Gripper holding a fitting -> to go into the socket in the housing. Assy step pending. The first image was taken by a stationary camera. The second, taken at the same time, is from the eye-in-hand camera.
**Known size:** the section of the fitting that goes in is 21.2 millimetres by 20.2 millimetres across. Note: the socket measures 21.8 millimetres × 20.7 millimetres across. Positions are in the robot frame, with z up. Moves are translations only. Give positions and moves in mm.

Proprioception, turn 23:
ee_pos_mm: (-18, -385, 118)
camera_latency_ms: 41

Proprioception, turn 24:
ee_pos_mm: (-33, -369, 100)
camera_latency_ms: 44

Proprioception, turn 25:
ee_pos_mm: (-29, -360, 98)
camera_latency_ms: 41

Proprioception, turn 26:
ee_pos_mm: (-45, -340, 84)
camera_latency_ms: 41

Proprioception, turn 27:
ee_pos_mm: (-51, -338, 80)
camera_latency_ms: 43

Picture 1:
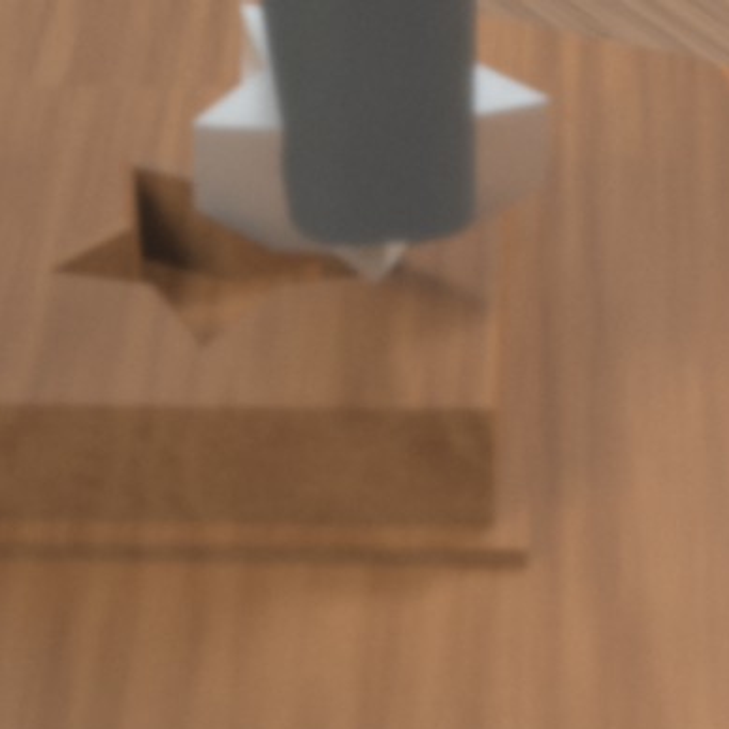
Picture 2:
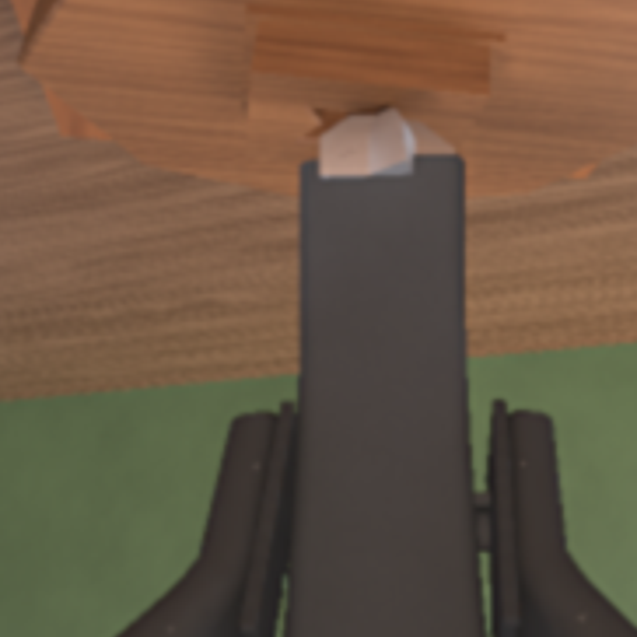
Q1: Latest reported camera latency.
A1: 43 ms
